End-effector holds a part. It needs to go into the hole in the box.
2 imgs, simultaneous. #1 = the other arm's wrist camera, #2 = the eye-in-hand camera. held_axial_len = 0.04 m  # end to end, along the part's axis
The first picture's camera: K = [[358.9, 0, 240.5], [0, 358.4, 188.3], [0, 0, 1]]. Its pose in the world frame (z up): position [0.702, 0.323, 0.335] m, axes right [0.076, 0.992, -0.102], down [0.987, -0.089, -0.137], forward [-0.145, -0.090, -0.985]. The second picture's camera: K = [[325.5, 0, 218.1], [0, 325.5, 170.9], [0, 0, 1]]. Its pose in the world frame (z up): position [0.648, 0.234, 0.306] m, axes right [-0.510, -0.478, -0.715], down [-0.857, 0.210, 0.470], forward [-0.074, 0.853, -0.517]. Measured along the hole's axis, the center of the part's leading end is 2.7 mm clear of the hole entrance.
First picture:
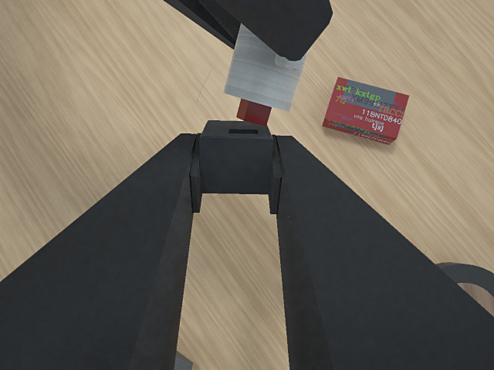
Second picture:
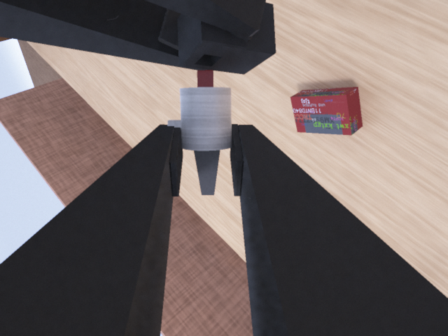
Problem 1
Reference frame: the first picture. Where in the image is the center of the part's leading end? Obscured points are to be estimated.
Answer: x=251, y=121
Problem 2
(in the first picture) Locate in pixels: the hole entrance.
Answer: x=243, y=131
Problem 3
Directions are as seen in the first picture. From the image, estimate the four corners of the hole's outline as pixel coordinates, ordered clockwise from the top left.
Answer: x=229, y=129, x=257, y=129, x=259, y=134, x=228, y=133
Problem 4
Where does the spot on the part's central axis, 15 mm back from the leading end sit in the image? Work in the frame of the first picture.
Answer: x=266, y=66
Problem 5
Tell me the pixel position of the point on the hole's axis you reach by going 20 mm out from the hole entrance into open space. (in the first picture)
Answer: x=245, y=54
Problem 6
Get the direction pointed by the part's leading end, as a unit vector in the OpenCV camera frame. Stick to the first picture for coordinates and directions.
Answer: [-0.27, 0.93, 0.25]
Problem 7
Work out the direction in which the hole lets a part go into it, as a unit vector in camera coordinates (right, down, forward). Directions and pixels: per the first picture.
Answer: [-0.02, 0.94, 0.35]
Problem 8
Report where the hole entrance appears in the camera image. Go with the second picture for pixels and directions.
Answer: x=207, y=60
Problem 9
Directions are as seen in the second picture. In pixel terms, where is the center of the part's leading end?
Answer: x=205, y=71
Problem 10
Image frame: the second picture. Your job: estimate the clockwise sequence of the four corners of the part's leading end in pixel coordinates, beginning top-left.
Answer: x=197, y=70, x=213, y=70, x=212, y=72, x=197, y=72
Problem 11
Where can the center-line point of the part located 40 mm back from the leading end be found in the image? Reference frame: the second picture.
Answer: x=207, y=191
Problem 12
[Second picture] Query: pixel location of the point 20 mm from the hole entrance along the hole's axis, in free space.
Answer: x=210, y=123
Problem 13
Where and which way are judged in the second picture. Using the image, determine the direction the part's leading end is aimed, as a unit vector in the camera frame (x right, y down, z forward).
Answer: [-0.01, -0.98, -0.20]
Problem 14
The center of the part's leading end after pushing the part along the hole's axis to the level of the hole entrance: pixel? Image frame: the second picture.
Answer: x=204, y=62
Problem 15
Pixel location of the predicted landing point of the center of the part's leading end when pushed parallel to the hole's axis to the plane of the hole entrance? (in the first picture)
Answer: x=250, y=131
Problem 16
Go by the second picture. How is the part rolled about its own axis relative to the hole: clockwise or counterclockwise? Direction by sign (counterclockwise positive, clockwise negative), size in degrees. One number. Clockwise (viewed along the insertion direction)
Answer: +24
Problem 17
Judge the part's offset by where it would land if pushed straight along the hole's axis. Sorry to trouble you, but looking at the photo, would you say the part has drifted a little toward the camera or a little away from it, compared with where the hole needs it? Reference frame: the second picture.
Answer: away
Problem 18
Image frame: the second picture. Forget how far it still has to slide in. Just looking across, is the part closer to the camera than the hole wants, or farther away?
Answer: farther away
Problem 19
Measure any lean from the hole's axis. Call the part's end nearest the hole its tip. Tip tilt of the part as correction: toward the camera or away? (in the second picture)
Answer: As correction, the tip should be tilted 15° away from the camera.
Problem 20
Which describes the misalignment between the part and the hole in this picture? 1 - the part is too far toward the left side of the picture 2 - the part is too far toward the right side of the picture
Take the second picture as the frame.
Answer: 1
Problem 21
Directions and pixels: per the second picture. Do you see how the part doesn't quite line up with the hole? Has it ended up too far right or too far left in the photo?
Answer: It's ended up too far left.
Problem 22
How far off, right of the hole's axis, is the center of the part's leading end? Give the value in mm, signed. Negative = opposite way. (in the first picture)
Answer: +2.0
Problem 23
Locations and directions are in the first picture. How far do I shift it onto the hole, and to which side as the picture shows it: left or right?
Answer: 2.0 mm to the left
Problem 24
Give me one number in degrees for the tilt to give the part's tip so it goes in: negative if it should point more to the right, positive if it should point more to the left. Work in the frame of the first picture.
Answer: -14°
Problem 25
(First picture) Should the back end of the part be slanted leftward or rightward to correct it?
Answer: It should be slanted leftward.
